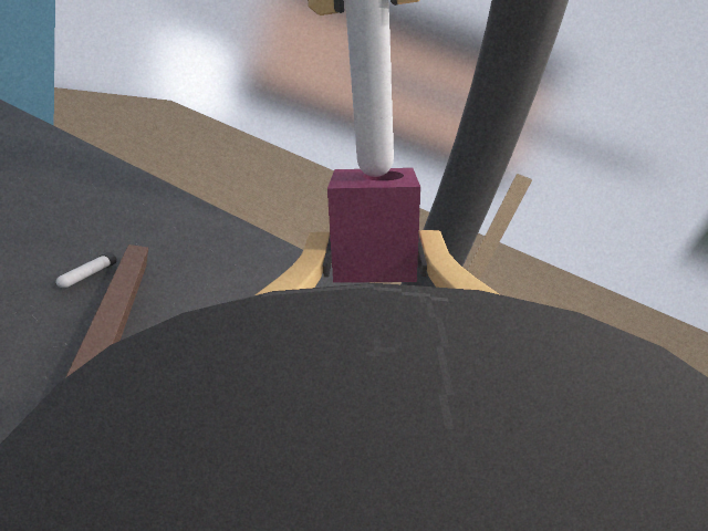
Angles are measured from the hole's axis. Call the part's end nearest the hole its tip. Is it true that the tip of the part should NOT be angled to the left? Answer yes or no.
no

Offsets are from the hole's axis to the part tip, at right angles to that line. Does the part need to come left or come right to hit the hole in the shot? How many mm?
Right, 2.3 mm

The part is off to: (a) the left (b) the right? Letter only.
a
